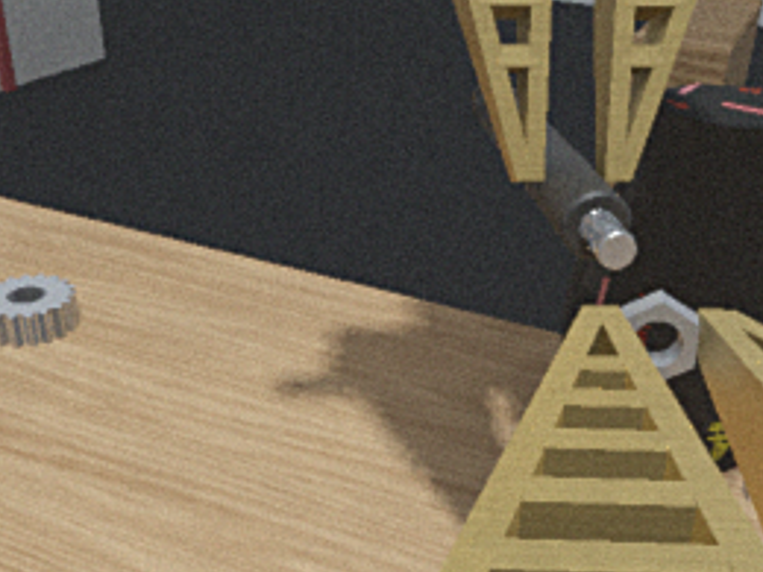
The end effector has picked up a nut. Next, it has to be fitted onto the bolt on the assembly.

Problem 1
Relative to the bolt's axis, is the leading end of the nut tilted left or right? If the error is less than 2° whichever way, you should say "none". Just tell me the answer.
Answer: right
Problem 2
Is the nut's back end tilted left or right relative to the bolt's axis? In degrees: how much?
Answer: left, 16°
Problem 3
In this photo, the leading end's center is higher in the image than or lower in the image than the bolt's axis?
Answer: lower
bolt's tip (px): (617, 251)
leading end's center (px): (655, 330)
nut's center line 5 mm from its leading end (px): (657, 343)
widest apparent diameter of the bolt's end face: 40 px
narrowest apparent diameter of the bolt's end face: 35 px
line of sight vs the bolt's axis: 27°
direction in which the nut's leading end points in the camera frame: [0.18, -0.36, 0.92]
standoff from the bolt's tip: 19 mm
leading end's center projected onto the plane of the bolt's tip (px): (612, 274)
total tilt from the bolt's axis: 17°
